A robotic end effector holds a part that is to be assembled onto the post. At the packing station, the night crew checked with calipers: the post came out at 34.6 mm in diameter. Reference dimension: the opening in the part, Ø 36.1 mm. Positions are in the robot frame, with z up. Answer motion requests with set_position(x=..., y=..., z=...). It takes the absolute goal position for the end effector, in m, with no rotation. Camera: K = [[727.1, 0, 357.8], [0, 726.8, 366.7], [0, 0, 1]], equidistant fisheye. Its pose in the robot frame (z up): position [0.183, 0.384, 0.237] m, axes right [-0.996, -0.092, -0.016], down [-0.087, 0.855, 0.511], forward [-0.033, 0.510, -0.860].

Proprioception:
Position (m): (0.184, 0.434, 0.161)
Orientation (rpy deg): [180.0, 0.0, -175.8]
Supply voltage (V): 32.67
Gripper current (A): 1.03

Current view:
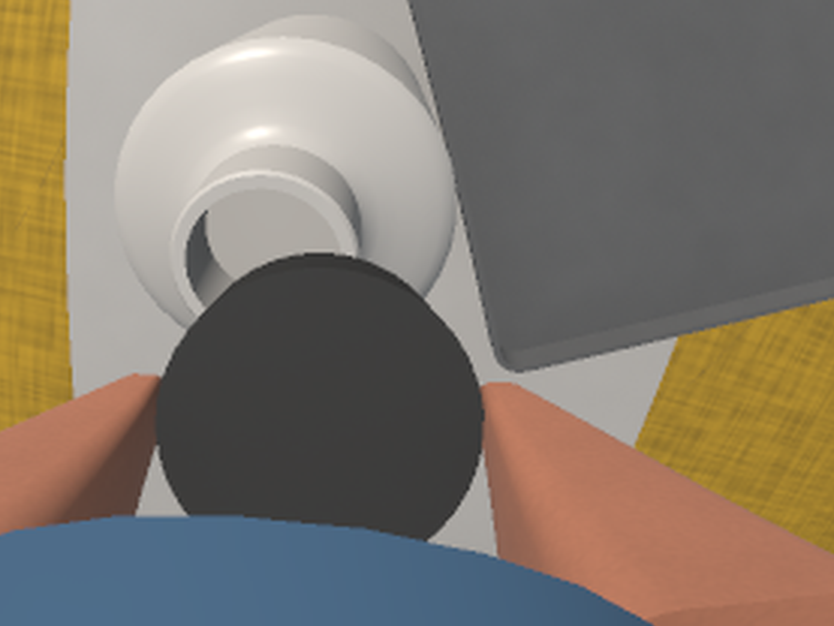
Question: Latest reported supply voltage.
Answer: 32.67 V

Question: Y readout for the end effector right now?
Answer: 0.434 m
